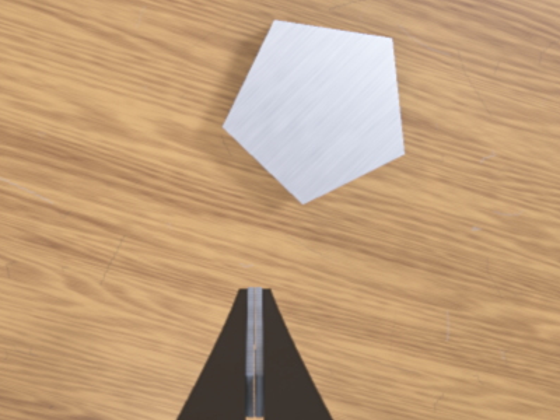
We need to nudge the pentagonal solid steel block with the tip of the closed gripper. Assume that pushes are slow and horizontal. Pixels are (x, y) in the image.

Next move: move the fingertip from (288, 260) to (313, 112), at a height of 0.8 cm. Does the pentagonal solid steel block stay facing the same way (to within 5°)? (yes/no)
yes
